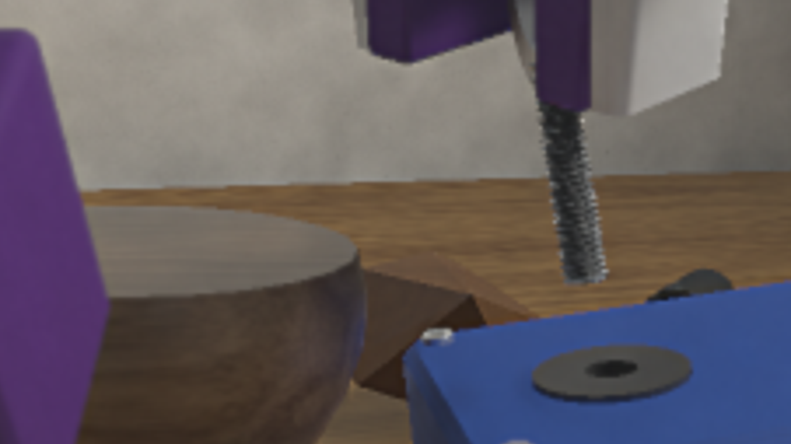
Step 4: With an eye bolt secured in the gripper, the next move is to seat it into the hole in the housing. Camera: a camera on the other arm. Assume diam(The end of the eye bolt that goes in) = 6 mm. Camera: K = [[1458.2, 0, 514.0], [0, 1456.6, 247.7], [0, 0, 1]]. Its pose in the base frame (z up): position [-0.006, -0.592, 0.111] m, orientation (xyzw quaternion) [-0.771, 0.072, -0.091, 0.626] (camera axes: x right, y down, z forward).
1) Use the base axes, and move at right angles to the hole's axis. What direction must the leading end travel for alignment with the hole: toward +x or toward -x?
+x

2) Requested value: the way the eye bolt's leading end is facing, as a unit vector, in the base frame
[0.19, -0.08, -0.98]

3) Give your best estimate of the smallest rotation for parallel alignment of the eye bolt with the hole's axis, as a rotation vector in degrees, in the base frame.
[5, 3, 1]

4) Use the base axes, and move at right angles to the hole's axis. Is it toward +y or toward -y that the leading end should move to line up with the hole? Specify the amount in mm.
1.8 mm +y

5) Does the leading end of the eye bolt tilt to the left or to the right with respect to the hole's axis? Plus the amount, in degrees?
4° right

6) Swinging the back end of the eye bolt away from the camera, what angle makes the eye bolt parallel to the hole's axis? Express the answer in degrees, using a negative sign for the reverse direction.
-4

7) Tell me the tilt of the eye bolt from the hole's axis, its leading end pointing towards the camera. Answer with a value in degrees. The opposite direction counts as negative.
4

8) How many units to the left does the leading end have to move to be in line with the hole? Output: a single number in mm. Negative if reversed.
-2.4

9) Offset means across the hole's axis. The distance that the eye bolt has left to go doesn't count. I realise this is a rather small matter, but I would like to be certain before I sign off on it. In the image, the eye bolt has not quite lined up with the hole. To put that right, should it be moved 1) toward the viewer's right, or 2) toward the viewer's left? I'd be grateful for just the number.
1

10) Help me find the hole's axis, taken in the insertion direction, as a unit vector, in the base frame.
[0.14, 0.00, -0.99]

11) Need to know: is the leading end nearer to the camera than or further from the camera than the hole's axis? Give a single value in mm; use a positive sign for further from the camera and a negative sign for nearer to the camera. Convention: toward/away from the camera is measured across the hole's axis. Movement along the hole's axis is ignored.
-2.5
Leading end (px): (585,280)
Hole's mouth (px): (611,368)
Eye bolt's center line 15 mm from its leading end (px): (567,164)
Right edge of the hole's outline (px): (637,366)
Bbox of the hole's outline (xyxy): [584, 360, 637, 377]
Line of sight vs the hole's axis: 72°
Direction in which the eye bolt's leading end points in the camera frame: [0.16, 0.97, 0.16]
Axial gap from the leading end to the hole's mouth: 12.9 mm
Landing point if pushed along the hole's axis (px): (593,376)
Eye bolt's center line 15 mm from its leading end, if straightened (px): (576,164)
